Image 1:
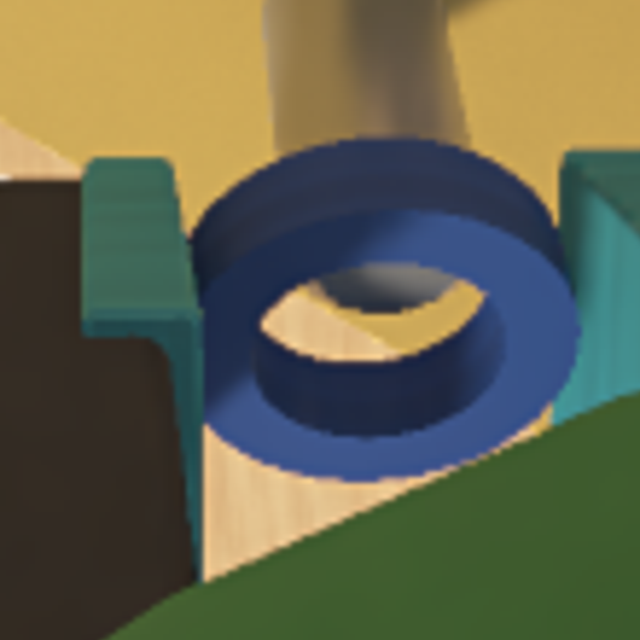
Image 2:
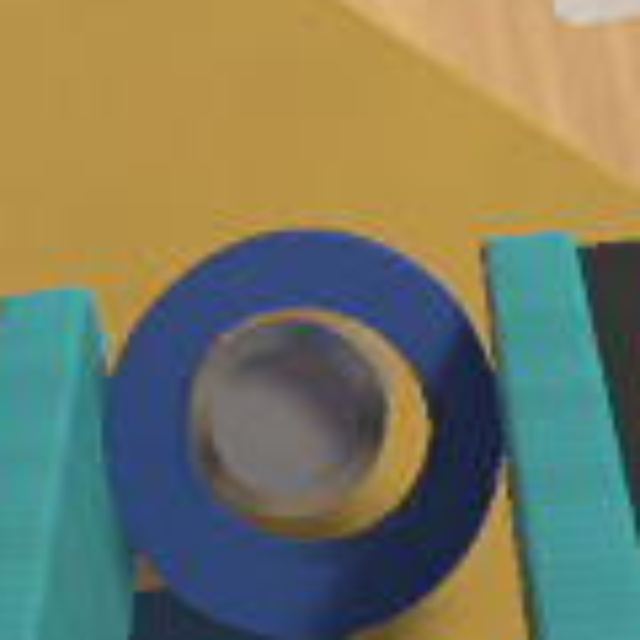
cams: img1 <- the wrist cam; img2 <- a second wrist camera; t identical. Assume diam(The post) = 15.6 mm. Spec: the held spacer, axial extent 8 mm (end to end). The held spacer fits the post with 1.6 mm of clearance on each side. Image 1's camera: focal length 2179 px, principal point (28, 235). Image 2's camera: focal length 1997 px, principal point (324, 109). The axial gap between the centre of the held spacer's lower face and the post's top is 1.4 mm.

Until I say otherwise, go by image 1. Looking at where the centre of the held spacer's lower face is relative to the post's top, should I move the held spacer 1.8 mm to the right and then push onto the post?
Yes. It's already straight, so go ahead.
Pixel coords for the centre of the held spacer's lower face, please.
(367, 278)
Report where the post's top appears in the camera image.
(389, 261)
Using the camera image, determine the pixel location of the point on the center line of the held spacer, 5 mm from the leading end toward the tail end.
(374, 325)
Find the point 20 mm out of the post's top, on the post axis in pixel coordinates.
(420, 463)
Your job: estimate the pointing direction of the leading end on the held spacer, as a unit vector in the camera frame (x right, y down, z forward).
[0.01, -0.69, 0.72]
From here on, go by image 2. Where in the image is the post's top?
(285, 422)
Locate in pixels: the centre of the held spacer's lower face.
(307, 419)
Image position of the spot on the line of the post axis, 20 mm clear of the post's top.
(264, 473)
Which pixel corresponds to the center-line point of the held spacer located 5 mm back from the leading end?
(303, 430)
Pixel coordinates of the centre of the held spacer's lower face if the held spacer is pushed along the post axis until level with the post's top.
(308, 416)
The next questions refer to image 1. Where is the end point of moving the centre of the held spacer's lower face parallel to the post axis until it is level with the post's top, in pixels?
(365, 264)
